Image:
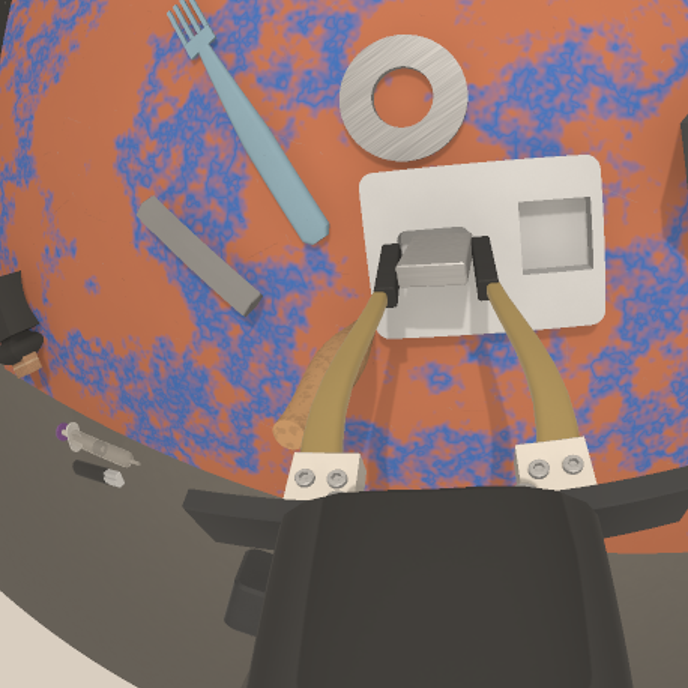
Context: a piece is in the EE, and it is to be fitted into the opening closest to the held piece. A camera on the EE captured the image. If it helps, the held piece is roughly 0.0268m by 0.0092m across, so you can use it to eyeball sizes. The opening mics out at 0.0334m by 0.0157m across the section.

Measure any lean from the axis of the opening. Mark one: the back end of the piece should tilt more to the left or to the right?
right

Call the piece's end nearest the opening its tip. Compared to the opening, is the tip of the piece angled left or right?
Right.

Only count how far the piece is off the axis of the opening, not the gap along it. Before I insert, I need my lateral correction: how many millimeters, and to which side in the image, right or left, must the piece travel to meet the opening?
4.6 mm, left

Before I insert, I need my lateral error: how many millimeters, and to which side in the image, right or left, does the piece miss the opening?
4.6 mm, right

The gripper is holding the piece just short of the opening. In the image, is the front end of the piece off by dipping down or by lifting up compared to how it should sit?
up

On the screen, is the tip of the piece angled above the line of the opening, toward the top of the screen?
Yes

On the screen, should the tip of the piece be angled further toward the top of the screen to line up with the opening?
No

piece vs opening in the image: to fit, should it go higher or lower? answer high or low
low
